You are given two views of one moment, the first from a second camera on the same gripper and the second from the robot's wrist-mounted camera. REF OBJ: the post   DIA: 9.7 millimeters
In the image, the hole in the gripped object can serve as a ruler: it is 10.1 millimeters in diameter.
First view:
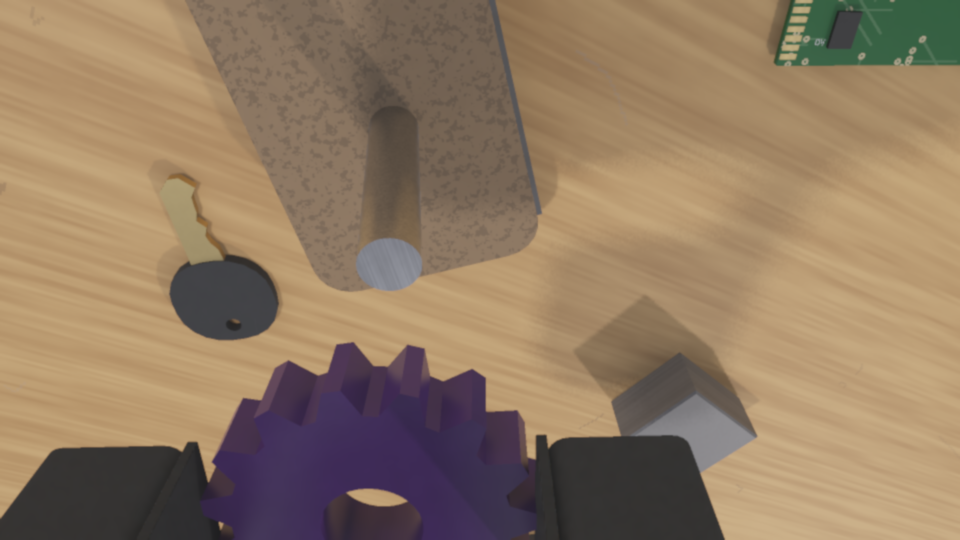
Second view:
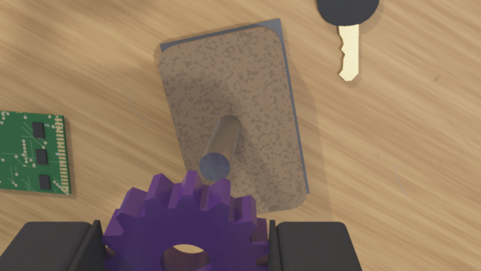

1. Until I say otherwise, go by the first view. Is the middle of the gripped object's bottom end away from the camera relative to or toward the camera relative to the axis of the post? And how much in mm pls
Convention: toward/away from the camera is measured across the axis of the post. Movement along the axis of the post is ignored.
0.0 mm

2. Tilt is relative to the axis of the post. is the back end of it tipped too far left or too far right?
left

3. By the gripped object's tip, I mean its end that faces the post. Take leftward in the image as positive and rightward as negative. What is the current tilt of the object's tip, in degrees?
-5.3°

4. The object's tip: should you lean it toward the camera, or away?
toward
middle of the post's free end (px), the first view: (389, 265)
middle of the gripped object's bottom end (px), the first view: (381, 471)
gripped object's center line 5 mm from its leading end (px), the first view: (375, 506)
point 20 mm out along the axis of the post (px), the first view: (386, 359)
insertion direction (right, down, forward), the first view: [-0.08, -0.60, 0.80]
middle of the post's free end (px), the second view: (214, 167)
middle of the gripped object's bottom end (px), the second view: (190, 235)
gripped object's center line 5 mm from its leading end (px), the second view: (187, 253)
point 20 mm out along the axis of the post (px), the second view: (203, 197)
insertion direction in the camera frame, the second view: [0.07, -0.31, 0.95]
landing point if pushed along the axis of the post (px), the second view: (214, 167)
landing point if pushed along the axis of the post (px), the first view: (388, 265)
